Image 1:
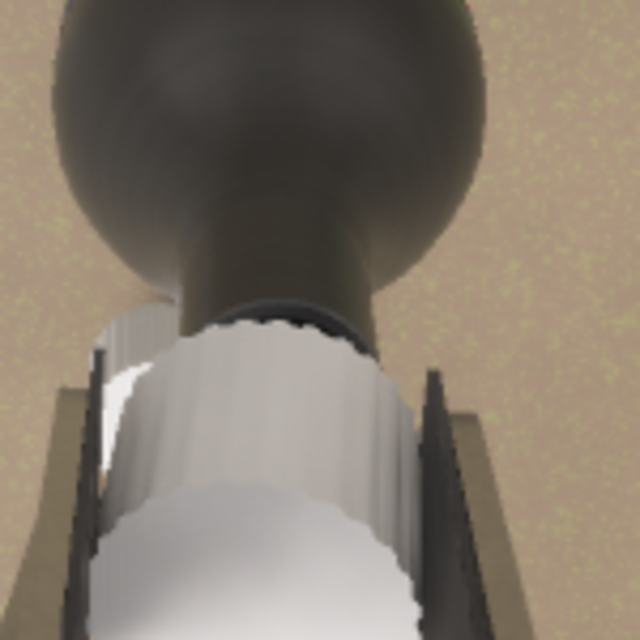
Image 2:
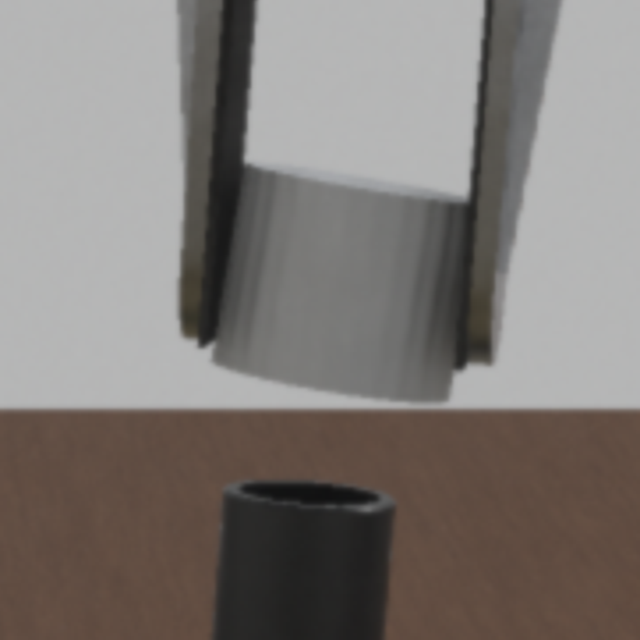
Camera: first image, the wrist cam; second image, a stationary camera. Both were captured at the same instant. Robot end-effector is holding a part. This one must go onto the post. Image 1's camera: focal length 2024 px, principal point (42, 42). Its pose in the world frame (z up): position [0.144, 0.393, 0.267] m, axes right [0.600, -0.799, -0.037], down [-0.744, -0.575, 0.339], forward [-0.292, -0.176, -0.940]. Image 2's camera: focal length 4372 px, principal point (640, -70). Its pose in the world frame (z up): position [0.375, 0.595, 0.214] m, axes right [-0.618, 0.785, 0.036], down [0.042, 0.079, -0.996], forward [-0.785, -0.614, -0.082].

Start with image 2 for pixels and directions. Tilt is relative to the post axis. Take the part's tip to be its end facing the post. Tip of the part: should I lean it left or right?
Right.
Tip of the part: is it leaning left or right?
Left.
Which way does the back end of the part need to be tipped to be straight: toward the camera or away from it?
The back end needs to be tipped toward the camera.
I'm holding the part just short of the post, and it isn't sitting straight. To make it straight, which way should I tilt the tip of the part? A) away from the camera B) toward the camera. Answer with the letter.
A
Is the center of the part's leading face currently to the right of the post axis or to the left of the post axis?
Right
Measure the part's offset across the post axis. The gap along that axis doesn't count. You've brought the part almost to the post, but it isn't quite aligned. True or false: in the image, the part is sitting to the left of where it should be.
False
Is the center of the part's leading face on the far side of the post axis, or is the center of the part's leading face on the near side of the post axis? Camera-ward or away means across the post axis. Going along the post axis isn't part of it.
Near side
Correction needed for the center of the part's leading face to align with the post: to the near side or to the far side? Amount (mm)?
1.9 mm to the far side
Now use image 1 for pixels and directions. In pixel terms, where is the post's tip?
(279, 389)
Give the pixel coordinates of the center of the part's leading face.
(268, 447)
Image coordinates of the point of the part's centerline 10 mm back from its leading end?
(257, 539)
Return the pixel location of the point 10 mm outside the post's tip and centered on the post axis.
(283, 466)
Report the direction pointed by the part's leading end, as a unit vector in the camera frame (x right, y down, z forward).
[0.17, -0.43, 0.89]
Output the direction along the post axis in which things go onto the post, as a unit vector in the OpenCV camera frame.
[0.08, -0.39, 0.92]
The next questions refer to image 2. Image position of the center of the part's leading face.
(330, 380)
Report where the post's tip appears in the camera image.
(309, 493)
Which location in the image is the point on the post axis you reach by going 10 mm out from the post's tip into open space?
(318, 380)
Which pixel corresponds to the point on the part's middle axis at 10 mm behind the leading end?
(349, 268)
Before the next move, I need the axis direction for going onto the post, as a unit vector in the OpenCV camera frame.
[-0.08, 1.00, 0.02]
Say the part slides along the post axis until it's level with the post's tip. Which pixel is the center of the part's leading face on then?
(320, 497)
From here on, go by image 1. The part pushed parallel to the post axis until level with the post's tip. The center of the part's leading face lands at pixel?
(265, 368)
